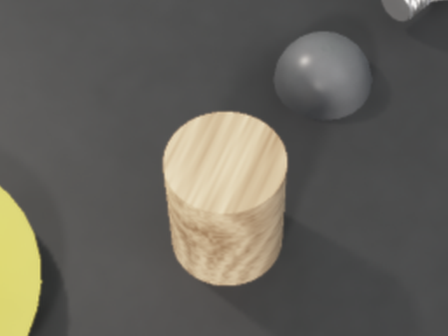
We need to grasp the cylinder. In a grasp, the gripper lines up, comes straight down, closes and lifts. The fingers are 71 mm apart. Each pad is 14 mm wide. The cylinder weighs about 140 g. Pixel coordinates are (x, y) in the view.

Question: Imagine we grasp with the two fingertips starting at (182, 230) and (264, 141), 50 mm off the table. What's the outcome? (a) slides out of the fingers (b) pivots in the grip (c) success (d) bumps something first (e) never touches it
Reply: c
